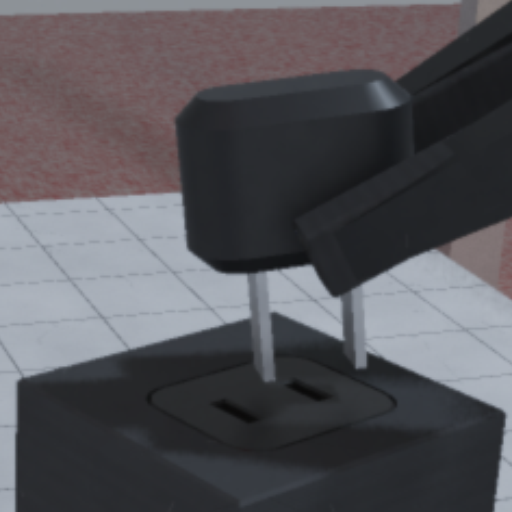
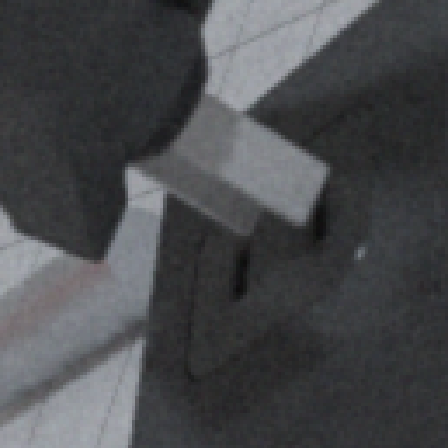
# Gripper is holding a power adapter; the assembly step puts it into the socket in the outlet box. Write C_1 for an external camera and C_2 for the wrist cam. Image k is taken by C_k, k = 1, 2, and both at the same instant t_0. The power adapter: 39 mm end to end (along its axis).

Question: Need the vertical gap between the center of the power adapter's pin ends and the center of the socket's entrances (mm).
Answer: 3.4 mm
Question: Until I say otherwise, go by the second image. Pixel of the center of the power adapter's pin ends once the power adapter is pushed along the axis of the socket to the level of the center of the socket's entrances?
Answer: (315, 220)
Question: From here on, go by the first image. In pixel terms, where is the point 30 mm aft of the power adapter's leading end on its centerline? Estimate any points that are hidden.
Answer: (295, 154)
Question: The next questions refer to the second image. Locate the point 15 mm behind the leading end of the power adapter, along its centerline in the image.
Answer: (163, 128)
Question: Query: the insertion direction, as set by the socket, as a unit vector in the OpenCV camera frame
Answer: [0.77, 0.42, 0.49]
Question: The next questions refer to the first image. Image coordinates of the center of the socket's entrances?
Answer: (272, 400)
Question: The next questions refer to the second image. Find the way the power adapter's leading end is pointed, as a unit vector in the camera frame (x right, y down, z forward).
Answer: [0.81, 0.46, 0.37]
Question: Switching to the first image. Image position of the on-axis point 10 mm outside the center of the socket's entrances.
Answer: (277, 331)
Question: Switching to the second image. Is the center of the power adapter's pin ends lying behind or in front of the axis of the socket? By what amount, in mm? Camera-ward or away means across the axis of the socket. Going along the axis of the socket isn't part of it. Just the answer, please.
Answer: in front, 4.8 mm
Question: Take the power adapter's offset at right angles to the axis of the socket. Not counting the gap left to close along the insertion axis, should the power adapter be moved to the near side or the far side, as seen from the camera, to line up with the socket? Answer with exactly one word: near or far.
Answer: far
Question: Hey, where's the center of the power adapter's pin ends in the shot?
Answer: (289, 205)
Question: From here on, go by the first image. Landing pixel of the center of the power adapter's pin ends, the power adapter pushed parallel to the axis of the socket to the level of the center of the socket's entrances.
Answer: (308, 392)
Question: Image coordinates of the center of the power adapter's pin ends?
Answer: (310, 369)
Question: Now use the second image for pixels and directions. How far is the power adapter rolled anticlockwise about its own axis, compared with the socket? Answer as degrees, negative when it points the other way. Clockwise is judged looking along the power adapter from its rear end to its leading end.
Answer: -30
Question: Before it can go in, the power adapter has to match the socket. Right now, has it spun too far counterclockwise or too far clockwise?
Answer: clockwise
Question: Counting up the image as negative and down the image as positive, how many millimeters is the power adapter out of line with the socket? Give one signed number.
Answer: -3.8 mm
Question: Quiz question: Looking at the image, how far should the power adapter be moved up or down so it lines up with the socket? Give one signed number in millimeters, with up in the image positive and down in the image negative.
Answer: -3.8 mm
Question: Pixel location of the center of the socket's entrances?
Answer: (277, 242)
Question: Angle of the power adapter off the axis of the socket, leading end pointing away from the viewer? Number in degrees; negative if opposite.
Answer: -8
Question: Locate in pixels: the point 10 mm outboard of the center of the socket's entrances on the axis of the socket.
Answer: (200, 197)
